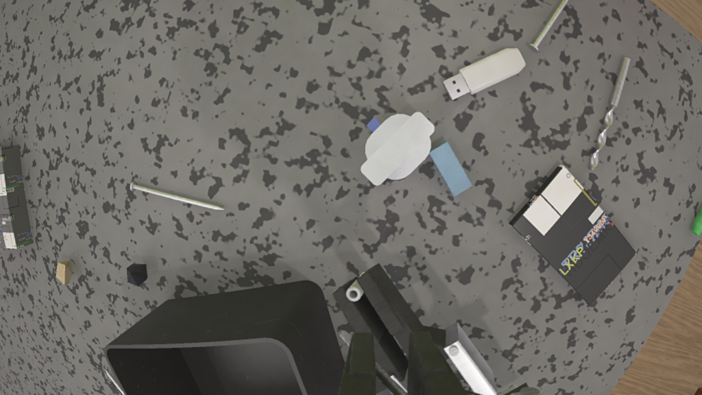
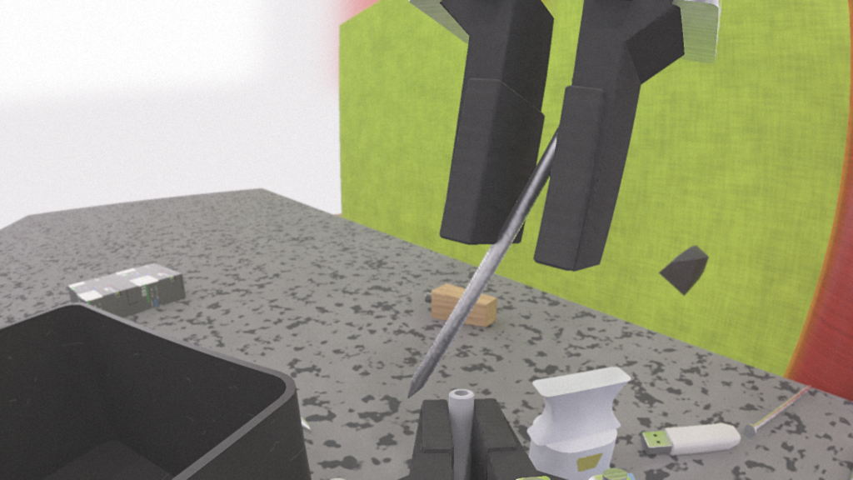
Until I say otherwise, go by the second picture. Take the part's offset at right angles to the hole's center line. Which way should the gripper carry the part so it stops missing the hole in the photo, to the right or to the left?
It should carry it to the right.
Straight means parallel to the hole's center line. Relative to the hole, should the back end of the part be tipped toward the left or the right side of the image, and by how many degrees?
Toward the left side, 27 degrees
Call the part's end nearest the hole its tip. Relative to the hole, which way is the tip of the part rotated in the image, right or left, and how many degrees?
Left, 27 degrees
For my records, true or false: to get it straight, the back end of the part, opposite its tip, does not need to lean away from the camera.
False
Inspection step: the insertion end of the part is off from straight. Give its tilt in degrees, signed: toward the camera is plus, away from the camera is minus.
-14°
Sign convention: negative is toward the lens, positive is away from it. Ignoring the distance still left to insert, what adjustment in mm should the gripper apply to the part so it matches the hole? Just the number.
11.0
